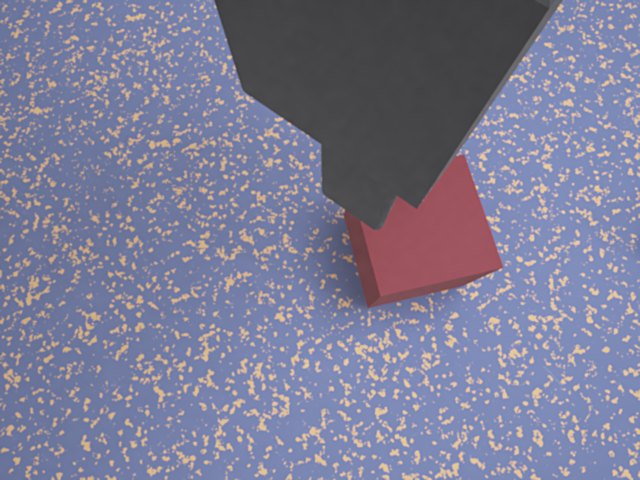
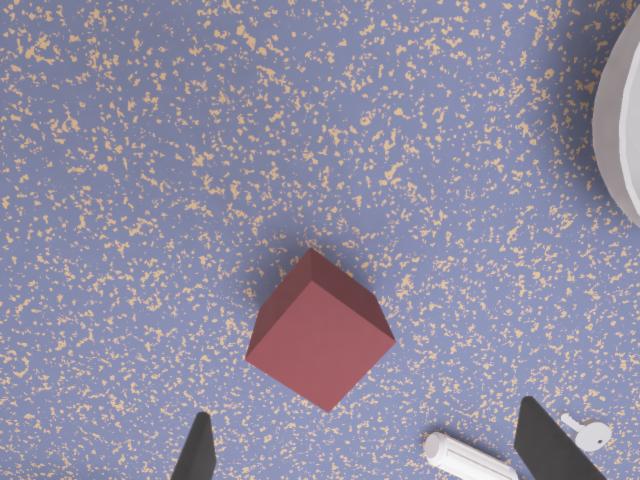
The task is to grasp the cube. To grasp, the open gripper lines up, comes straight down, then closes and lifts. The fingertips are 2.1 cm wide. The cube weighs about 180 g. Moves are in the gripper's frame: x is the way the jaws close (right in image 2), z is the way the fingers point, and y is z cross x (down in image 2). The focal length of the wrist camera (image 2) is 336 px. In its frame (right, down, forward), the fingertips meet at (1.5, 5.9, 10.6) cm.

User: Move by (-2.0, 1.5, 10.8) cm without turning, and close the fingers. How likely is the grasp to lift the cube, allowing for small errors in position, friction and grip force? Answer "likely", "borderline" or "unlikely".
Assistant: borderline

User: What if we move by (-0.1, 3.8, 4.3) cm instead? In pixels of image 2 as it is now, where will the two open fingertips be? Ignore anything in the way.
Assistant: (244, 424) and (447, 414)

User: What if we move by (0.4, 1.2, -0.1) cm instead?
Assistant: (231, 467) and (524, 451)

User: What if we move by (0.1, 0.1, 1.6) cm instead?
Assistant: (229, 400) and (490, 387)

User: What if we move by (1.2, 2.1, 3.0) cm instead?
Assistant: (269, 414) and (494, 403)

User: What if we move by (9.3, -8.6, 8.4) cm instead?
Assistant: (432, 143) and (620, 138)

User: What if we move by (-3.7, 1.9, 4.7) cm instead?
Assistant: (164, 389) and (371, 379)
